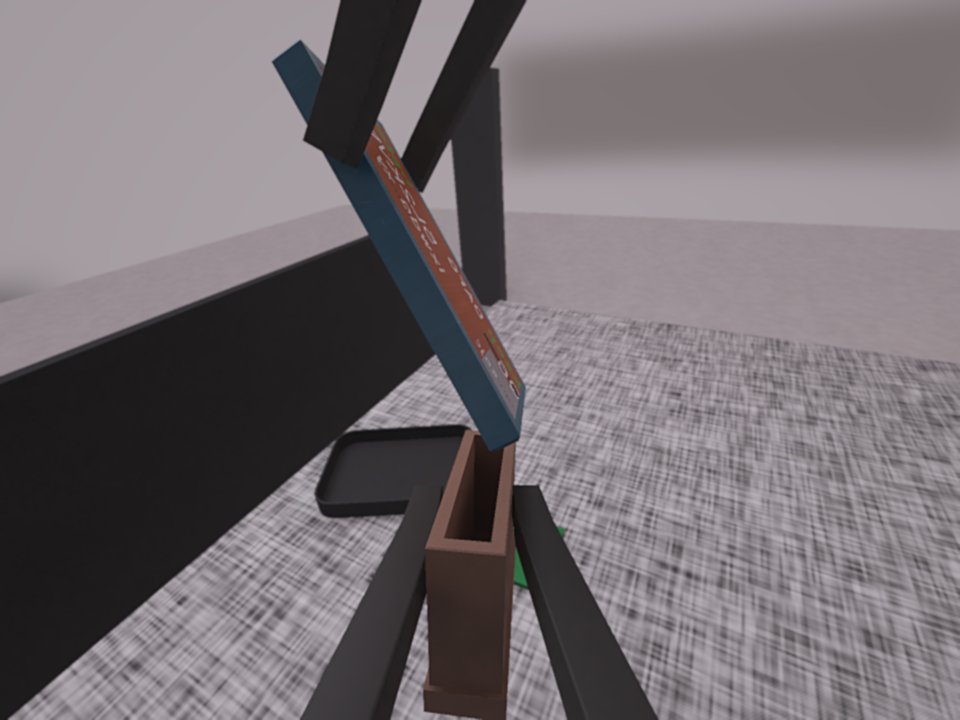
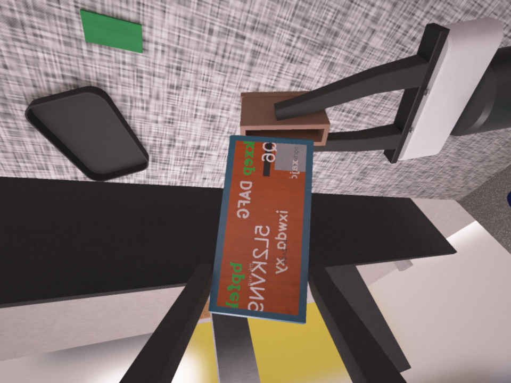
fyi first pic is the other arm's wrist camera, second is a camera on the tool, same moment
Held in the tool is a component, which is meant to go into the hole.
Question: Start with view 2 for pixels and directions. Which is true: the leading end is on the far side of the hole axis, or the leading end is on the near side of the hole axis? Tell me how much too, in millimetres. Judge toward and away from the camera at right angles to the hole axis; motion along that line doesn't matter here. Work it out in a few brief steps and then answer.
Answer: View 2: leading end at (271, 139), hole at (284, 136)
View 1: leading end at (513, 416), hole at (481, 477)
Let g be the gap along the axis, d the offset away from view 2's camera, and s the offset to the right in view 2
s ≈ -10.2 mm
In view 2 it looks 0.6 mm out along the axis: 0.58 g + 0.82 d + 0.04 s = 0.6
In view 1 it looks 20.8 mm out along the axis: 0.86 g - 0.02 d - 0.51 s = 20.8
Solving: g = 17.9 mm, d = -11.4 mm
Answer: near side, 11.4 mm
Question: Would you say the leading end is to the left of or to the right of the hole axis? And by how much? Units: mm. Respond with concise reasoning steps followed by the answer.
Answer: Leading end at (271, 139), hole at (284, 136)
Gap along the axis ≈ 17.8 mm
Pushed straight in, it lands at (270, 126)
Its miss has a component of 12.6 px left
Scale that way ≈ 1.23 px/mm
Offset = 12.6 / 1.23 = 10.2 mm
Answer: left, 10.2 mm
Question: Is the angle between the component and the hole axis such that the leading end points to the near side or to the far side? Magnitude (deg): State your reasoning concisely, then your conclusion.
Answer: If it were straight, the component would be seen about 36° from end-on
It's seen about 66° from end-on
Its rear end leans 66 - 36 = 30° to the far side, so its leading end points to the near side
Answer: near side, 30°
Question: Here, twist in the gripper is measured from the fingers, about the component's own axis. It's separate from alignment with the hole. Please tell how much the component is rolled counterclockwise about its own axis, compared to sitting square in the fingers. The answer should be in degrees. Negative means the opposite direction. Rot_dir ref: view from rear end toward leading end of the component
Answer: 3
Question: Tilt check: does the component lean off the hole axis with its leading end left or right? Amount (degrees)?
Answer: right, 10°
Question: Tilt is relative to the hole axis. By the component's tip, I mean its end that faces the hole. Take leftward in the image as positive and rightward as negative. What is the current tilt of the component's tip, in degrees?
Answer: -10°
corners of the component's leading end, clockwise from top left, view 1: (509, 399), (524, 391), (518, 440), (496, 451)
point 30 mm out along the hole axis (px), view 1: (481, 394)
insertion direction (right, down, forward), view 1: [-0.01, 0.96, 0.27]
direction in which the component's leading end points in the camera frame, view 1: [0.48, 0.87, 0.07]
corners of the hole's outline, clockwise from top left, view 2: (245, 130), (324, 128), (321, 141), (246, 143)
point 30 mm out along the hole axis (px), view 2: (287, 159)
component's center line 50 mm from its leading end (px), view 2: (265, 204)
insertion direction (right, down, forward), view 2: [0.00, -0.74, 0.68]
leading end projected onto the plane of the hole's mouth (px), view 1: (511, 461)
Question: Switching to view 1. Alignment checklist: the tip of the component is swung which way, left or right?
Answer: right
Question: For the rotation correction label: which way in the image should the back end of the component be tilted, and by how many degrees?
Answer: Right, 30°
